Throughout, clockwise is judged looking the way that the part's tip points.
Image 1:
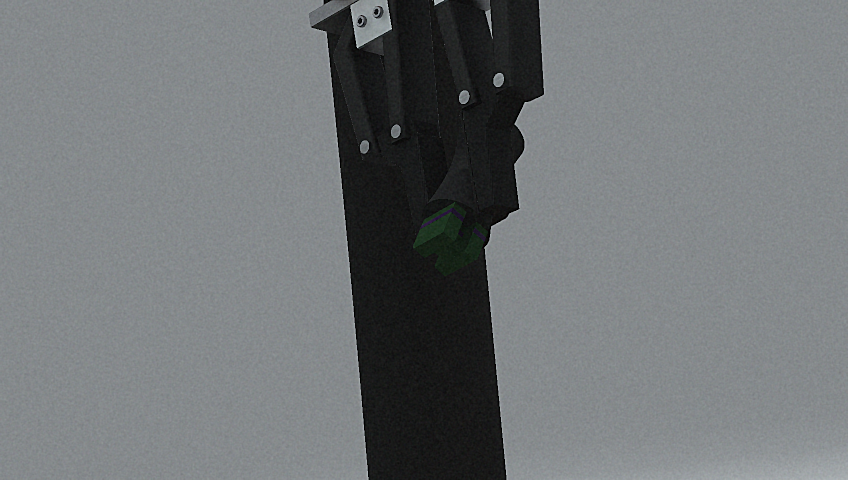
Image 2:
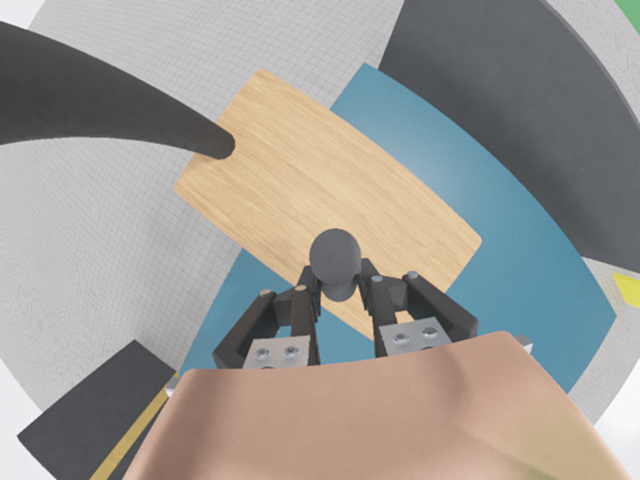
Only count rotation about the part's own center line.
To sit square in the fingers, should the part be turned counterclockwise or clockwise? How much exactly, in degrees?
5° counterclockwise

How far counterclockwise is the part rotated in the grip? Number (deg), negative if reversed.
-5
